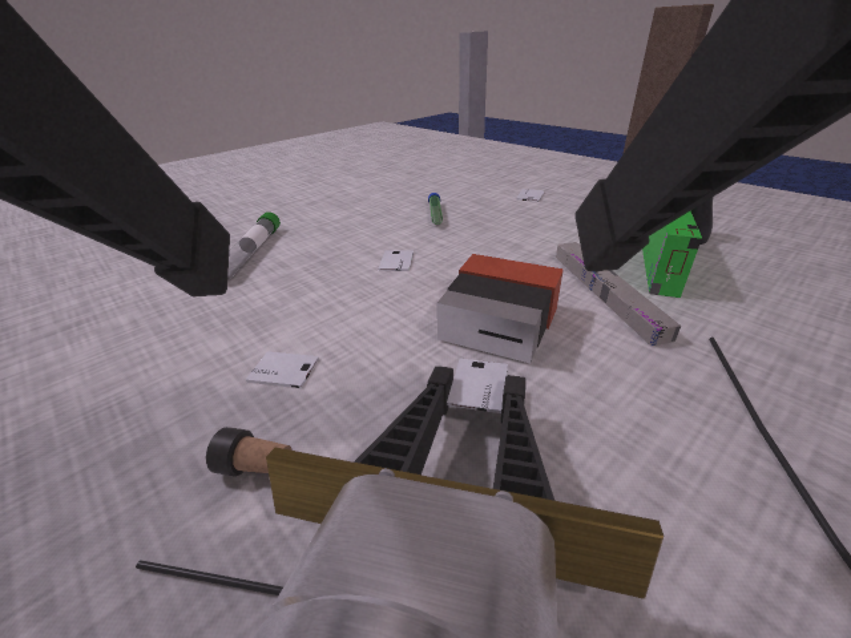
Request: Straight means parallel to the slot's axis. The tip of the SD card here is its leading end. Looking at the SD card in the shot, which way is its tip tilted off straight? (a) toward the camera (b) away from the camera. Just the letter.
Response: b

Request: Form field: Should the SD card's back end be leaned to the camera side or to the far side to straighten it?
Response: The back end should be leaned 5° to the far side.

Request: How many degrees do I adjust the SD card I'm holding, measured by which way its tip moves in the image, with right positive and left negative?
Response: 11°

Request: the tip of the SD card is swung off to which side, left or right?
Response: left
